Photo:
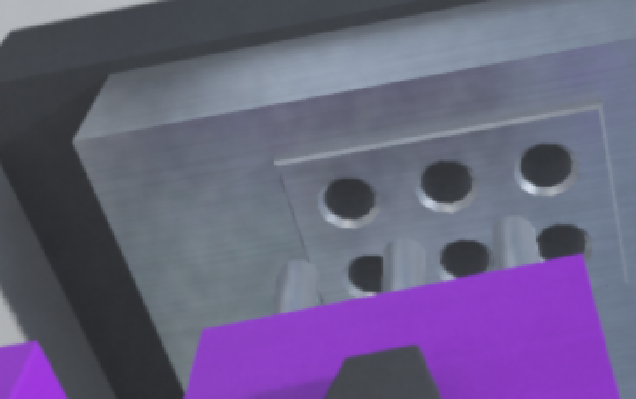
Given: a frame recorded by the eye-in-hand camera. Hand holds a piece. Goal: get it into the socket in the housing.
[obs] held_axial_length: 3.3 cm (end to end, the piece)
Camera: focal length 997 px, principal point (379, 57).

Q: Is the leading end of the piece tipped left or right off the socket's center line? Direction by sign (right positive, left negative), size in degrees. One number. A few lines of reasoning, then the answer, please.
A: Leading end at (417, 297)
10 mm back along its center line: (418, 362)
If it were straight, that would be at (417, 364)
The difference has a component of 1.7 px right
At about 9.74 px/mm, that's 1.7 / 9.74 = 0.2 mm
Its back end leans asin(0.2 / 10) = 1° that way, so its leading end points left
So: -1
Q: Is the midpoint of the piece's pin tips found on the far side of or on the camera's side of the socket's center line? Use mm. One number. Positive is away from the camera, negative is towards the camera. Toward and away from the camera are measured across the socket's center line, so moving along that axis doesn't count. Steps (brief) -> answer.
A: Leading end at (417, 297), socket at (456, 225)
Gap along the axis ≈ 12.3 mm
Pushed straight in, it lands at (417, 228)
Its miss has a component of 1.9 px away from the camera
Scale that way ≈ 6.54 px/mm
Offset = 1.9 / 6.54 = 0.3 mm
So: 0.3
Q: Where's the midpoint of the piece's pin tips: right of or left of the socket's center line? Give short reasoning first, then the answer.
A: Leading end at (417, 297), socket at (456, 225)
Gap along the axis ≈ 12.3 mm
Pushed straight in, it lands at (417, 228)
Its miss has a component of 38.5 px left
Scale that way ≈ 8.19 px/mm
Offset = 38.5 / 8.19 = 4.7 mm
So: left
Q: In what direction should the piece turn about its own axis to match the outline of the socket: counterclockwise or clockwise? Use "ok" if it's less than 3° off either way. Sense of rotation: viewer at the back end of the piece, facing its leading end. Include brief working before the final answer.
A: Across its leading end, its midline runs from (300, 320) to (538, 273)
Matched to the socket, that would run from (299, 317) to (538, 277)
So it's rolled about 2° counterclockwise
So: ok
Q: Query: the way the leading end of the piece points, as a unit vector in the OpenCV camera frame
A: [0.02, -0.45, 0.89]
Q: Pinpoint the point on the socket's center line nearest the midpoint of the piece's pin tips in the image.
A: (459, 295)
